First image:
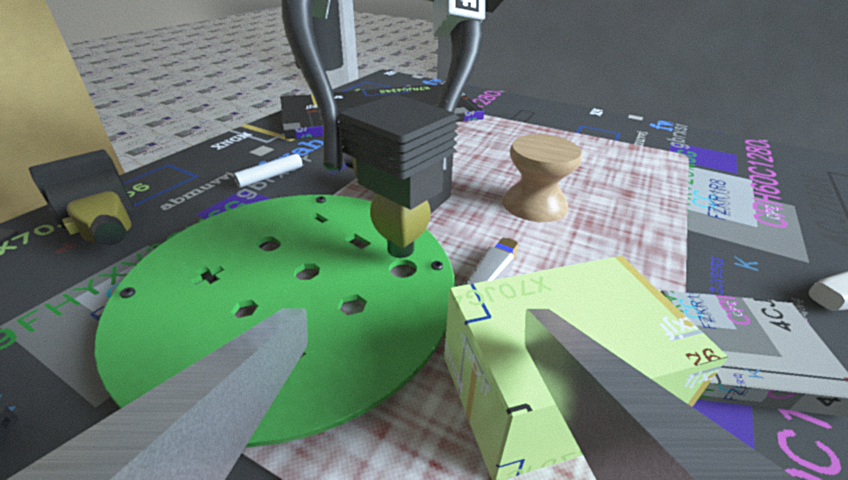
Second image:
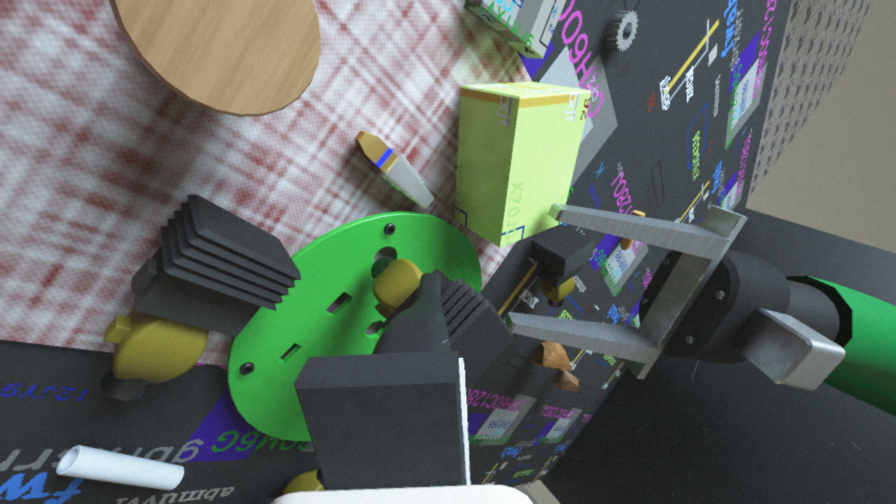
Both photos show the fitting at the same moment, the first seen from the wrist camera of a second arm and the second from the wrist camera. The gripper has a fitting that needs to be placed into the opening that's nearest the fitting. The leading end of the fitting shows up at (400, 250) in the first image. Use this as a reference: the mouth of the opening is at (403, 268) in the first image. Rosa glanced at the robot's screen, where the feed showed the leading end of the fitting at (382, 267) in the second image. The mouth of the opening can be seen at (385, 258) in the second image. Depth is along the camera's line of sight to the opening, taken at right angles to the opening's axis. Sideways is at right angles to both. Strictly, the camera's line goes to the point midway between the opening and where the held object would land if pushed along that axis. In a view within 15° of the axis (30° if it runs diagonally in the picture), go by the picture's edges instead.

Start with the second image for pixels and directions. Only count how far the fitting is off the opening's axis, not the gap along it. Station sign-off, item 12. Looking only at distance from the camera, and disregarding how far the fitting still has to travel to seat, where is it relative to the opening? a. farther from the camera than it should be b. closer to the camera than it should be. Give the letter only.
b
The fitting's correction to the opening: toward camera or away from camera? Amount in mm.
Away from camera, 3 mm.
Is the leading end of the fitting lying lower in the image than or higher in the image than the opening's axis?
lower
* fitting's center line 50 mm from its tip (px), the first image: (399, 162)
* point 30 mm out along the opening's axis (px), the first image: (402, 220)
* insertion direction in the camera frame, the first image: [-0.02, 0.80, 0.60]
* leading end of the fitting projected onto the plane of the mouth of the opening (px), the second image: (376, 261)
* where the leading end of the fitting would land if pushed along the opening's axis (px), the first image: (401, 261)
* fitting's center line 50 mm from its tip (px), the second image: (437, 323)
